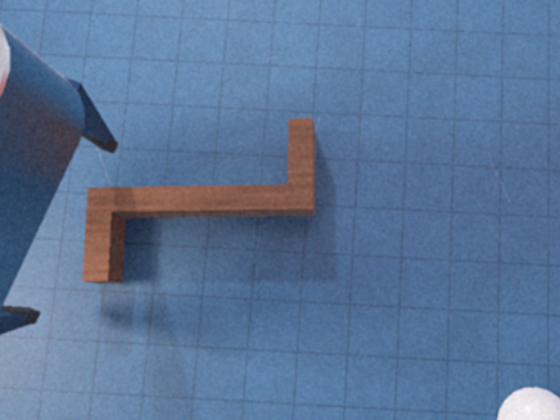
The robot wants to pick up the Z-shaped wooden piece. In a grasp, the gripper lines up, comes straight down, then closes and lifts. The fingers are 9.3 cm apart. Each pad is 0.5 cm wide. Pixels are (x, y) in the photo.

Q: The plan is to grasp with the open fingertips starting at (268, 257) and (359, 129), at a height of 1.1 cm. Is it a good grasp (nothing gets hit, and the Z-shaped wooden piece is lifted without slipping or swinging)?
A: No
